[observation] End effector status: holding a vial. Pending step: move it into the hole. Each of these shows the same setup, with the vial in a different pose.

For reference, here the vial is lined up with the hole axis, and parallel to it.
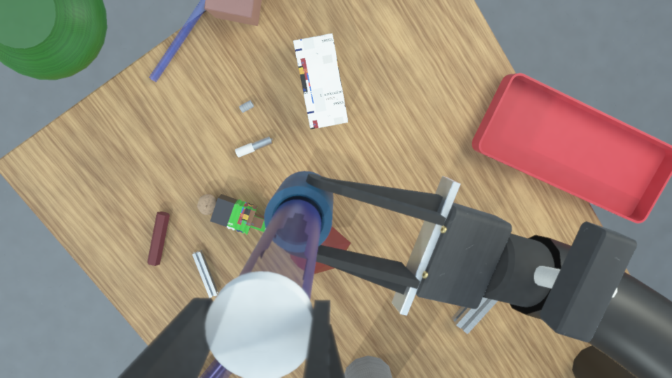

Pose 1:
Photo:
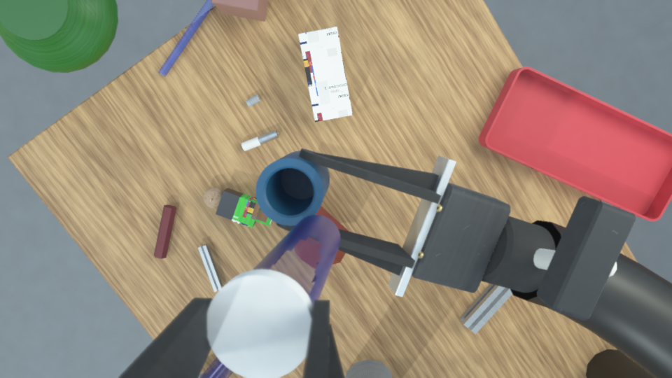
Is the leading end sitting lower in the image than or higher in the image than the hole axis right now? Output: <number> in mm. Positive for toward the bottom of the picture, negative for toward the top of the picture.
+25
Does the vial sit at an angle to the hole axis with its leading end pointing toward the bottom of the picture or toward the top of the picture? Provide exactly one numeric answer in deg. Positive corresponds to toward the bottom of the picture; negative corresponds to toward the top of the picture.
+2.4
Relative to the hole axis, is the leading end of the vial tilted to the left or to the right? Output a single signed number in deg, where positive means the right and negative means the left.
+2.8
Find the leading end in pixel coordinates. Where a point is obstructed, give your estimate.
(316, 238)

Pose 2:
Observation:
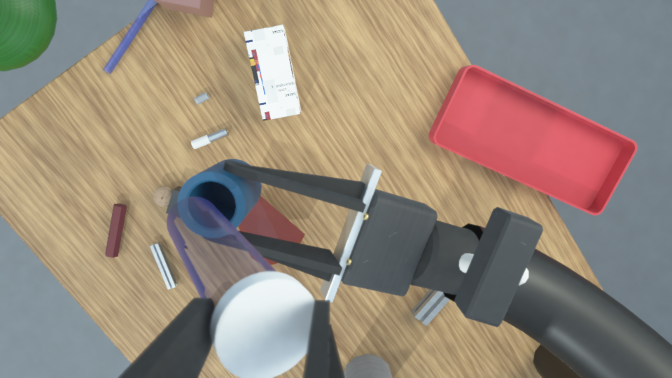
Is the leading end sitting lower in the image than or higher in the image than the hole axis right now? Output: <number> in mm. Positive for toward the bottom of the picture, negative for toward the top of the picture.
+4
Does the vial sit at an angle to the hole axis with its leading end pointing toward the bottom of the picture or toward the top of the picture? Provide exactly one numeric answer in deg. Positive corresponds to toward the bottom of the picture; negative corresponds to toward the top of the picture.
-1.9
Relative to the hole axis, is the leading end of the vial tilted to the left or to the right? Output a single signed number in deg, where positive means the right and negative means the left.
-27.1
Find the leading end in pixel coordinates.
(192, 221)

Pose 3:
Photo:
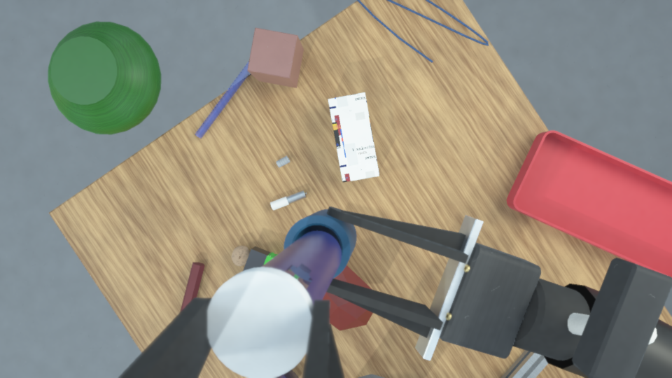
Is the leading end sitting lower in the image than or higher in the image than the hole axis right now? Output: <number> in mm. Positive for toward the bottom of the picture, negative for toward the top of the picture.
+2
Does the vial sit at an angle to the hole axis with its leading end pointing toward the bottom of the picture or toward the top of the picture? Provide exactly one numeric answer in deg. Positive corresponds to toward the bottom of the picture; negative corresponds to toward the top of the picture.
-0.6
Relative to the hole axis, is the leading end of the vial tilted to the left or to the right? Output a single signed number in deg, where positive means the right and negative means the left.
-0.1
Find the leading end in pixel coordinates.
(317, 254)
